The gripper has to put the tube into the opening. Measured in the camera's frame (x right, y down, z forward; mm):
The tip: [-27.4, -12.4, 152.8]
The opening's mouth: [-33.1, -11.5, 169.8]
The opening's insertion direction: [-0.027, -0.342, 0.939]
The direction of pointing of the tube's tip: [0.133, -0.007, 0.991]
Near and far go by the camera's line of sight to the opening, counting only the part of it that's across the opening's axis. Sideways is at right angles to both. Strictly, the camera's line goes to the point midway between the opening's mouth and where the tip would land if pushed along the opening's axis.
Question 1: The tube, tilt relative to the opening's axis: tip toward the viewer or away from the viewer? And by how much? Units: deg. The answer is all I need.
12° away
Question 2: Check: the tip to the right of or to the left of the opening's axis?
Right
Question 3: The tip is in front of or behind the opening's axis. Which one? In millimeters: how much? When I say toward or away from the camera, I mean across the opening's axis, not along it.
8.4 mm in front
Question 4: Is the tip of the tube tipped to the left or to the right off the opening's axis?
Right
